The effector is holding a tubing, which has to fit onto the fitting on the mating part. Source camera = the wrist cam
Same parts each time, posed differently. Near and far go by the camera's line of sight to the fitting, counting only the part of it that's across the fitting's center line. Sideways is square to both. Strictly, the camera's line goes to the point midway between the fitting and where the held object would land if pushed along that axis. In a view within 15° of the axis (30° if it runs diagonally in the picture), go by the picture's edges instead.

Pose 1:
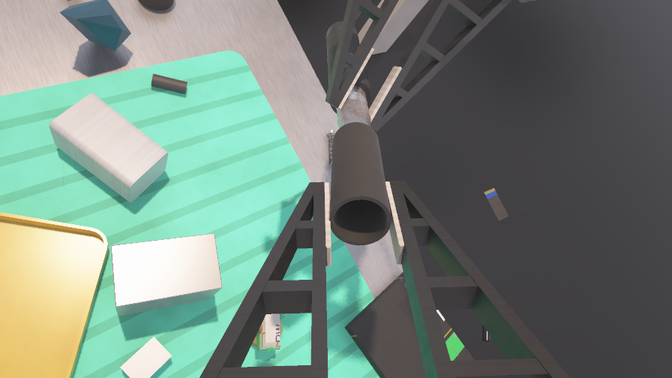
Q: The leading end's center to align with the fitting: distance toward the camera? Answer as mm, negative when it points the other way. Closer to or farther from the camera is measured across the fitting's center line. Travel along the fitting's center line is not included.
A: -5.8
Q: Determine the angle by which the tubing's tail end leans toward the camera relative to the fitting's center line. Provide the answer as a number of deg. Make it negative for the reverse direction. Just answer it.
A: 4
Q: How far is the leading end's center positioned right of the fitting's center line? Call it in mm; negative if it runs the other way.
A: -0.7
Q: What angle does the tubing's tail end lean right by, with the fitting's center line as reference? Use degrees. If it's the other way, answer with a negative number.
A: -2
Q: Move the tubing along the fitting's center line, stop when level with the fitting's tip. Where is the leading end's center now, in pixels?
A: [351, 117]

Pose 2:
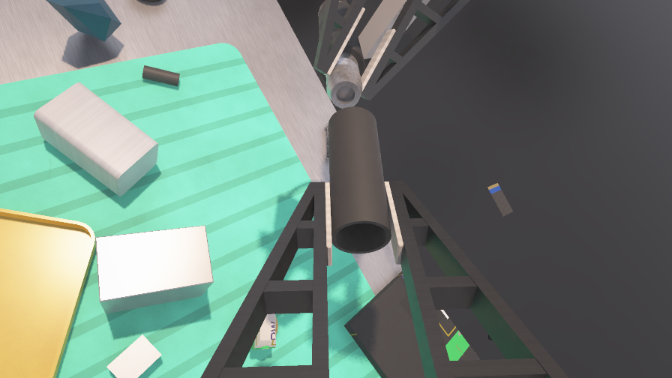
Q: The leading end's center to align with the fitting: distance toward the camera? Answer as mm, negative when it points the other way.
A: 3.8
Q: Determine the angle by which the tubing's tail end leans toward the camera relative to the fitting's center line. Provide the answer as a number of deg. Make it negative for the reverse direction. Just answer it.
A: -15
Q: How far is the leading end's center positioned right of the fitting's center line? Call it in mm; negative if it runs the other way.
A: 0.9
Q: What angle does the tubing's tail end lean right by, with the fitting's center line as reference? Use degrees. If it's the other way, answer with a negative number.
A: -2
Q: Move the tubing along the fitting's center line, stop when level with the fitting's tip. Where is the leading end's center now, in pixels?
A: [349, 104]

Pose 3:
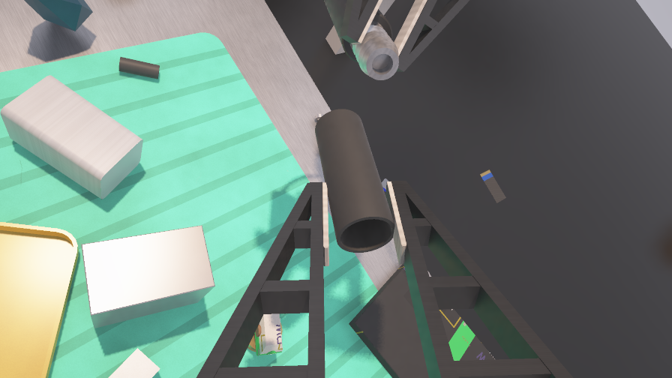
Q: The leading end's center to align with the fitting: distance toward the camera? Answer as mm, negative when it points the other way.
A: 13.4
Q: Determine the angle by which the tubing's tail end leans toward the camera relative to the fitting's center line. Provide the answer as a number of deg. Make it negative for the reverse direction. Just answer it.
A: -12
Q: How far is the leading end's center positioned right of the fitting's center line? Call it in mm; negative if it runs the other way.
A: -21.8
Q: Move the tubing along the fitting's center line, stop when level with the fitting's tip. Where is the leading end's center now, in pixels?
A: [337, 121]

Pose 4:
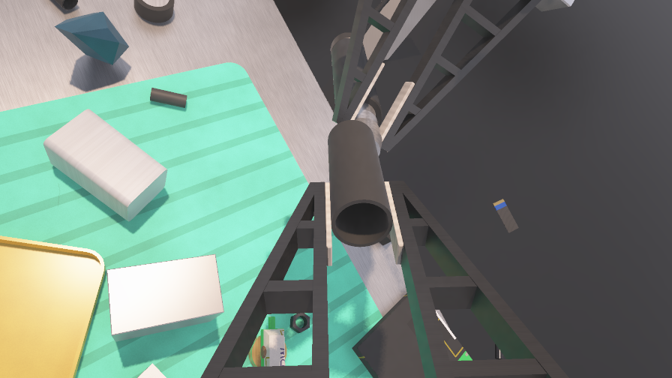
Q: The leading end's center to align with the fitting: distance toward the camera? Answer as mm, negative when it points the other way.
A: -7.5
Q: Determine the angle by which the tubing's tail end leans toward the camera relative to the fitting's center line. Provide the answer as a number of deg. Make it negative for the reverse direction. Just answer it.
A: 0
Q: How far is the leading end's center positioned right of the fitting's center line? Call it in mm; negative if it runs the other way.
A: -4.8
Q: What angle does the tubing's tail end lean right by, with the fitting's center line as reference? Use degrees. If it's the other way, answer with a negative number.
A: 0
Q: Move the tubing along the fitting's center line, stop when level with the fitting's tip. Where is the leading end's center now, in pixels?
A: [350, 136]

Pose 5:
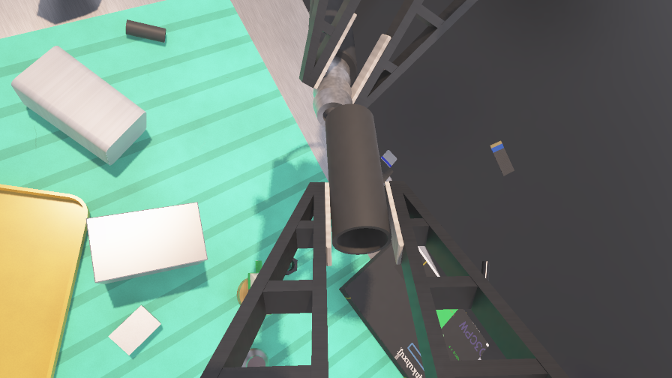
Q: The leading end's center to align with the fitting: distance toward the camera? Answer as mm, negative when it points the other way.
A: 1.5
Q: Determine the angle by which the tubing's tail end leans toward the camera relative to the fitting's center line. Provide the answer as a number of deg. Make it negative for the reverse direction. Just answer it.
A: -10
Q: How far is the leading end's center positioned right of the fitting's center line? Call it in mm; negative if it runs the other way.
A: 5.5
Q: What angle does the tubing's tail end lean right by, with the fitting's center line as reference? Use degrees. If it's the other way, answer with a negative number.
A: 2
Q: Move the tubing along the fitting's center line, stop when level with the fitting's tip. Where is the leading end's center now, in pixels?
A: [349, 118]

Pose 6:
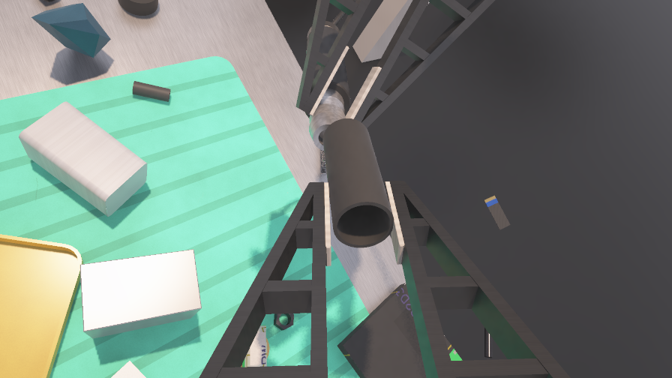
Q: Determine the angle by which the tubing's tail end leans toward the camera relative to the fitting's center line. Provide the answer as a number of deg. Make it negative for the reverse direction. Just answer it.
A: -2
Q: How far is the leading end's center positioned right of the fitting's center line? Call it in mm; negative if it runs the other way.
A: 6.4
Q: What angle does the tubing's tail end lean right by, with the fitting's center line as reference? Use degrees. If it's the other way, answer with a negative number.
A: 3
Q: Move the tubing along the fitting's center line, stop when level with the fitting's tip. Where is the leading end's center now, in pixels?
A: [345, 137]

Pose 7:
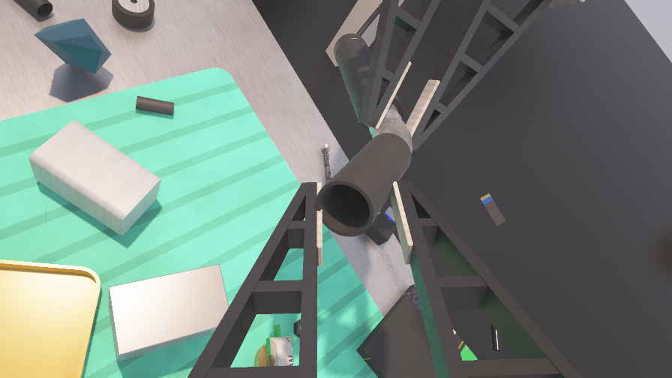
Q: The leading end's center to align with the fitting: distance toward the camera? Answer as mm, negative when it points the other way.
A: -2.8
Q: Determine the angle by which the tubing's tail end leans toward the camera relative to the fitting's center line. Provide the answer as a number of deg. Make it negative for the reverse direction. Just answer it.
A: 22
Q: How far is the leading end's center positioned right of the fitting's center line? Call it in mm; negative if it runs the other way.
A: -3.8
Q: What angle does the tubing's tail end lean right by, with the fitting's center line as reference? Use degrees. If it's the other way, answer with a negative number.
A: -21
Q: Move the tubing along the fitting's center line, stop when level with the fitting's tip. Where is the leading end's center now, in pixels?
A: [386, 149]

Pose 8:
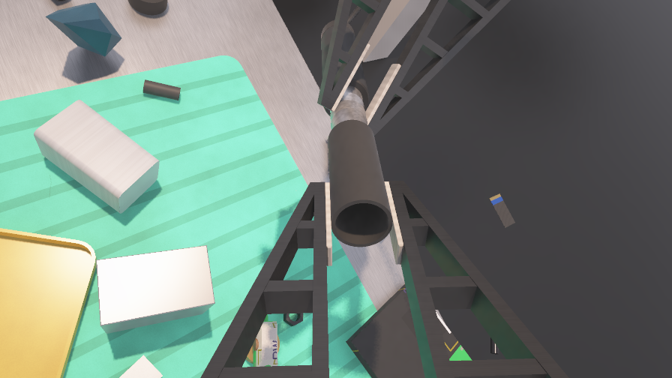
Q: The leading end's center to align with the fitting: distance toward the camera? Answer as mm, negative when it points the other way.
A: 0.0
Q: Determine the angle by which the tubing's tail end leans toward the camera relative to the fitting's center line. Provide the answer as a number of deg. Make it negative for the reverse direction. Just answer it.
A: 0
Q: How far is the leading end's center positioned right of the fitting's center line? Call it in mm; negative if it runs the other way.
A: 0.0
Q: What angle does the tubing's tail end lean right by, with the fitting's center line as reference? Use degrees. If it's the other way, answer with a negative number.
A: 0
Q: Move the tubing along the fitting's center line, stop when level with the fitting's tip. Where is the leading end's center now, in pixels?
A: [350, 133]
